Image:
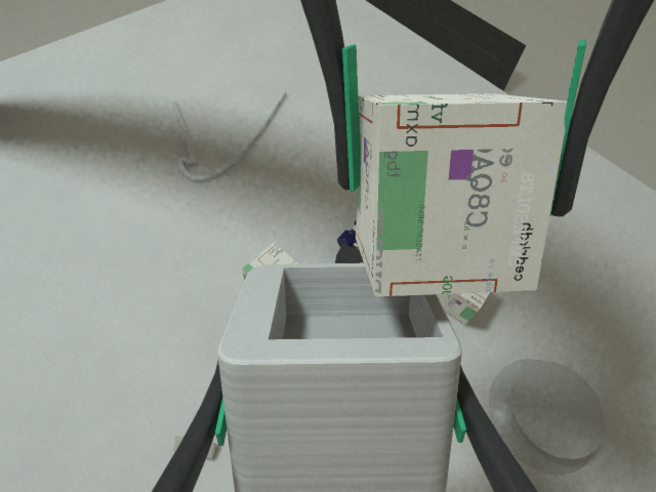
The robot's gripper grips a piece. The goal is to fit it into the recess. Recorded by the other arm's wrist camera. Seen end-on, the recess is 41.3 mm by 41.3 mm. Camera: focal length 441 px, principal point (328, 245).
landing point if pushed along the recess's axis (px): (430, 295)

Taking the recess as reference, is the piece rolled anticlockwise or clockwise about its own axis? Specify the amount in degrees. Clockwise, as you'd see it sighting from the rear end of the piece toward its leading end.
3° anticlockwise

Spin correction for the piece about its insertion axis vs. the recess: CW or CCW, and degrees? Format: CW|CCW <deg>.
CW 3
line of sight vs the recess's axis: 62°
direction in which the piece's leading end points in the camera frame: [0.01, 0.93, 0.36]

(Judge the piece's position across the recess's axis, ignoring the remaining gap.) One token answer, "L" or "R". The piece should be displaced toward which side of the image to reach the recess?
L

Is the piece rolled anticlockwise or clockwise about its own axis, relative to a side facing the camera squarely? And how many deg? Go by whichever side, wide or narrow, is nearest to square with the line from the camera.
18° anticlockwise
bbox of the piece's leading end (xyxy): [355, 235, 536, 297]

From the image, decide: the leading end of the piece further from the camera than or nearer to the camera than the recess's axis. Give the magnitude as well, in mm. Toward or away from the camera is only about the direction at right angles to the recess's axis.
4 mm further

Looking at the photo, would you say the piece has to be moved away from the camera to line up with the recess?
No

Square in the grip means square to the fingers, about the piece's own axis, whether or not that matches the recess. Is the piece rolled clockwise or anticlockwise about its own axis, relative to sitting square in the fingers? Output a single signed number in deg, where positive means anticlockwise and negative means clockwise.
29
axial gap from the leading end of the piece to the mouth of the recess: 10 mm
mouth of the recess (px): (351, 297)
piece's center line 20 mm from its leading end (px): (439, 189)
